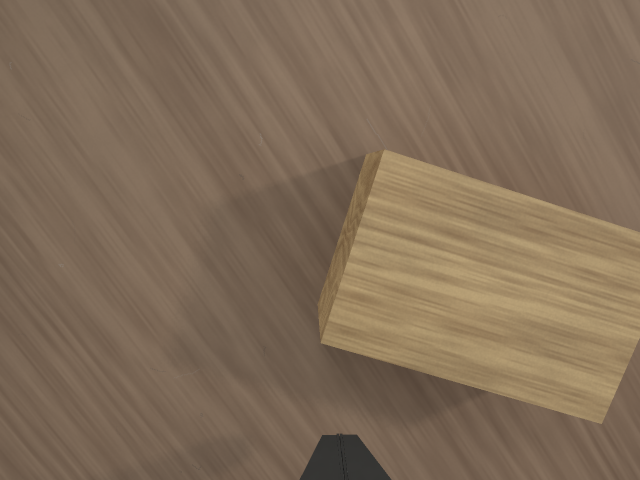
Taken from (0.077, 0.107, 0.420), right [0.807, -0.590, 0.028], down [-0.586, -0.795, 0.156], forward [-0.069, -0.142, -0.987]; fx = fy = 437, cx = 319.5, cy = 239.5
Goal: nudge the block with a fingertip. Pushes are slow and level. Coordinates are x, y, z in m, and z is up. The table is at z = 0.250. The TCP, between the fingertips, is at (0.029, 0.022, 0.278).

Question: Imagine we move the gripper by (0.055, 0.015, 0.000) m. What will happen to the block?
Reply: It slides along with almost no turn.

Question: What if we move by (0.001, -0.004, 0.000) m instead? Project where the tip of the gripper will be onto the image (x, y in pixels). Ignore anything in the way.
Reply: (348, 452)

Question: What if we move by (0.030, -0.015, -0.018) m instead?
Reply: (418, 403)

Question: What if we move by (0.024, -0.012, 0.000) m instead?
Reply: (414, 431)
